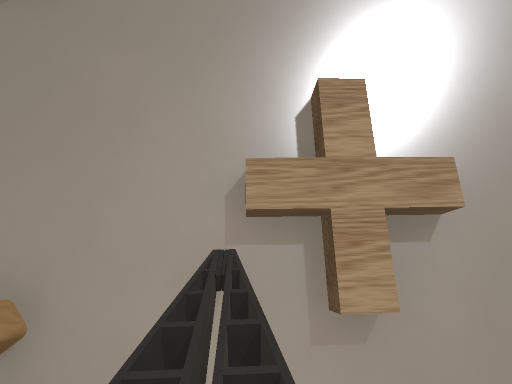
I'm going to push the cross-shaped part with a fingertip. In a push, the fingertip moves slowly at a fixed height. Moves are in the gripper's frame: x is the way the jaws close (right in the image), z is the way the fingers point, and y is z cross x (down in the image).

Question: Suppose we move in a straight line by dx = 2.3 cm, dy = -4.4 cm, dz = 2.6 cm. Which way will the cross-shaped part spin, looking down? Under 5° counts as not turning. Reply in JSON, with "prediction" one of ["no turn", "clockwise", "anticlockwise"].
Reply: {"prediction": "clockwise"}
